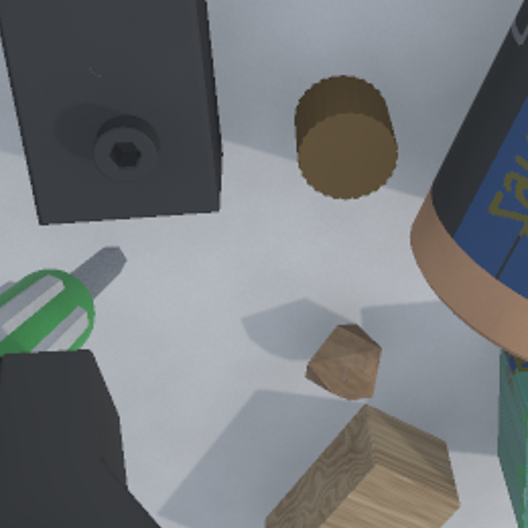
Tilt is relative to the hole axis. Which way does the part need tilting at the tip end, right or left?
Left
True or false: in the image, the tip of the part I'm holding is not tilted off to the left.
True
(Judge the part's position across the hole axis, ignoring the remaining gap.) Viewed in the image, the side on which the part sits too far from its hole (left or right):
Right
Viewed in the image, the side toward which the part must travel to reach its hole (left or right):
Left
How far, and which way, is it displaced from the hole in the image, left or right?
2.1 mm right
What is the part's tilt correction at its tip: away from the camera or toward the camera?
The tip needs 24° toward the camera.
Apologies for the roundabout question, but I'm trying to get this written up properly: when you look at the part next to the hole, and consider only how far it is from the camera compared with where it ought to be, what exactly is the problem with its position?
It's too far from the camera
